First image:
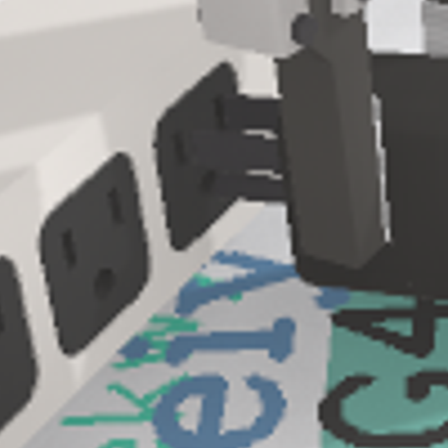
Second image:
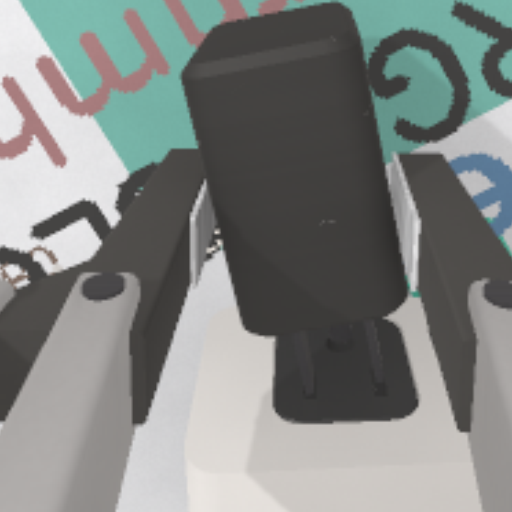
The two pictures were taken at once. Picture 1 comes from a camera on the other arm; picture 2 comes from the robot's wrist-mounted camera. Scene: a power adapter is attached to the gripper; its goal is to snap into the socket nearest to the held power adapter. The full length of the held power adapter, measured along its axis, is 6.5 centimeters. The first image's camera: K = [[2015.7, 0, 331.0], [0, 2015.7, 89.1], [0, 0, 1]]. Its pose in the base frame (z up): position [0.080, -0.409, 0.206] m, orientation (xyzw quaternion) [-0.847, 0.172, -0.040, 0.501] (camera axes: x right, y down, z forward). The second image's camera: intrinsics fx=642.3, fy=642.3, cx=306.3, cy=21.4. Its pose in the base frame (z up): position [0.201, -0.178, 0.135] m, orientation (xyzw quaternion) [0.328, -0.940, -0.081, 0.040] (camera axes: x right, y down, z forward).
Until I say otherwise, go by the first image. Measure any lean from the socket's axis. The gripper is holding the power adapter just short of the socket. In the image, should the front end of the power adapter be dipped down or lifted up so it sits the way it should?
up
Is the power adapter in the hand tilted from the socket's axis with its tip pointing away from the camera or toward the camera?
Toward
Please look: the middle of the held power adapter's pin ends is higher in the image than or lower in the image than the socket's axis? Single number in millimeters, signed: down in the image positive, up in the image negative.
-0.8
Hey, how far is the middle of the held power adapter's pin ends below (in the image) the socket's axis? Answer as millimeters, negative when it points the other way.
-0.8
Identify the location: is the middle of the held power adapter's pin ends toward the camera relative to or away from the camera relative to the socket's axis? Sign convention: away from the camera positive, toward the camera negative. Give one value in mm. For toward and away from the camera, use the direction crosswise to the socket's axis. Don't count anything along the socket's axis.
-0.8
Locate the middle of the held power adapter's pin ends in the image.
x=213, y=154
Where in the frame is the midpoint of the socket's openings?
x=204, y=157
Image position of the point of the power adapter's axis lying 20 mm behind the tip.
x=321, y=165
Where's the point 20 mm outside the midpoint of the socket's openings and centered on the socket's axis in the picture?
x=302, y=179
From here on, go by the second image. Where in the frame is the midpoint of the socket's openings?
x=342, y=363
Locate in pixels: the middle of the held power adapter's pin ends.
x=343, y=356
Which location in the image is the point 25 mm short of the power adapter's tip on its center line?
x=317, y=238
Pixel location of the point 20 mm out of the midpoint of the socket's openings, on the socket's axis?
x=339, y=267
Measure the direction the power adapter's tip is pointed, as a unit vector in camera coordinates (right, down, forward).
[0.20, 0.96, 0.19]
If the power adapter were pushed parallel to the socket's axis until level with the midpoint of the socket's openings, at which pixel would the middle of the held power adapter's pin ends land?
x=343, y=367
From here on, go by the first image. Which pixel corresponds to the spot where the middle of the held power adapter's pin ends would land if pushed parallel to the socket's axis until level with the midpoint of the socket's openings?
x=202, y=152
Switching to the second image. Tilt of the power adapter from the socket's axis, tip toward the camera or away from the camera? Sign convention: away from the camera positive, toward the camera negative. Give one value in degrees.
+1
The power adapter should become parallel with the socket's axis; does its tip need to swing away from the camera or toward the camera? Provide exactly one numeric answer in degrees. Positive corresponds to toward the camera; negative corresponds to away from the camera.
+1
